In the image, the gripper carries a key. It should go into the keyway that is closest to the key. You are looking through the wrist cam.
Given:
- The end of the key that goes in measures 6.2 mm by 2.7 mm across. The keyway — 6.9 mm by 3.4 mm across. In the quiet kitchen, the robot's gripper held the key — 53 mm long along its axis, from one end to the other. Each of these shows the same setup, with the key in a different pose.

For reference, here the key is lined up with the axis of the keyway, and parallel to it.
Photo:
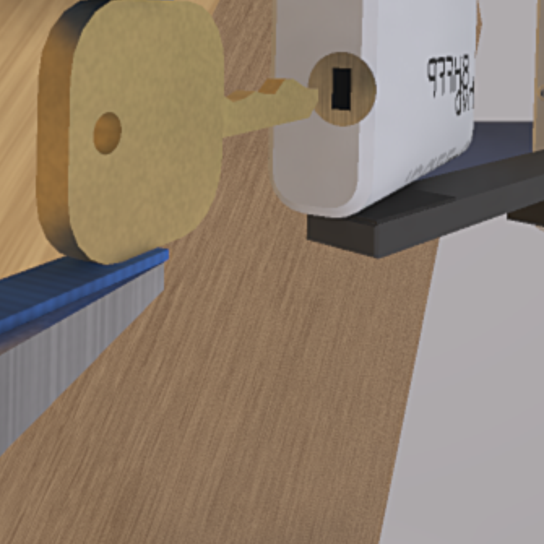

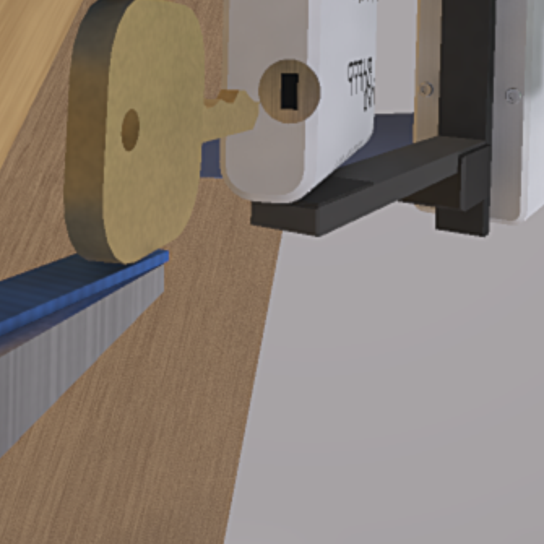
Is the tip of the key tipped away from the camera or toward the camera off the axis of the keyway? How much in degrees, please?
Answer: Away, 3°
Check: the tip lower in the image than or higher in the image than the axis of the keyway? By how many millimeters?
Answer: Lower, 1 mm
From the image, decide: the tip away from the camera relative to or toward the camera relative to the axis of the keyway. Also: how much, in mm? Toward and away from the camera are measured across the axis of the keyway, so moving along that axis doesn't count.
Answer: Toward, 1 mm
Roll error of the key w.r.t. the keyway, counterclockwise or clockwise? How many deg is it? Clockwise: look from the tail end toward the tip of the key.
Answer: 0°
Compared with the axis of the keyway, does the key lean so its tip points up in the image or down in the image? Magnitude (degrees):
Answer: Down, 2°

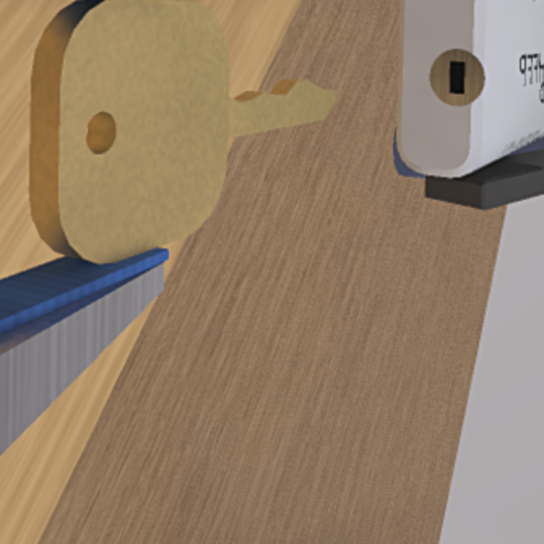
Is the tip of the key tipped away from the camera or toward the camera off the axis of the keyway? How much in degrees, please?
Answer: 0°
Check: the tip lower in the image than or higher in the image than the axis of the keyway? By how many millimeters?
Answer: 0 mm
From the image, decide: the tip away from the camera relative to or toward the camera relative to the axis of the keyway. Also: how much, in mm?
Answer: 0 mm
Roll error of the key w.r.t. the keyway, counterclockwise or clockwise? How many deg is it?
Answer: 0°
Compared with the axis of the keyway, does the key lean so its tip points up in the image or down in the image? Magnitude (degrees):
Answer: 0°

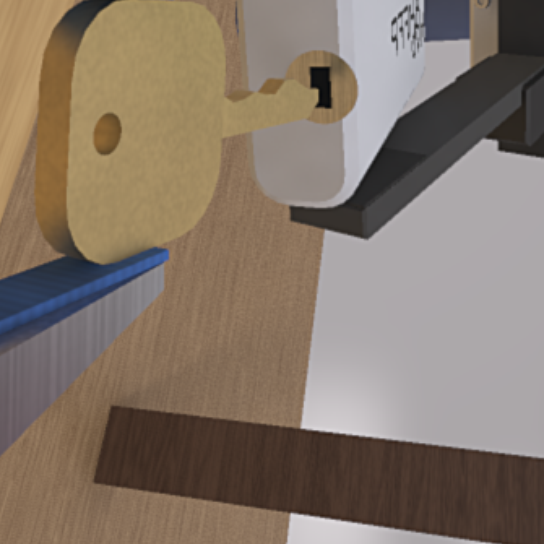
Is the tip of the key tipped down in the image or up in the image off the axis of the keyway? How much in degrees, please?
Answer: Down, 12°
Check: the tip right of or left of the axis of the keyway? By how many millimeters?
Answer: Right, 1 mm
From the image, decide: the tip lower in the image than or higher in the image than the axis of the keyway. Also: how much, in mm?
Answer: Higher, 1 mm
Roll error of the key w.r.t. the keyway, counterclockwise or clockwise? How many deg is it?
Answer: Clockwise, 2°
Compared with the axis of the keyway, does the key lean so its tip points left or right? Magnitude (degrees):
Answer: Right, 9°
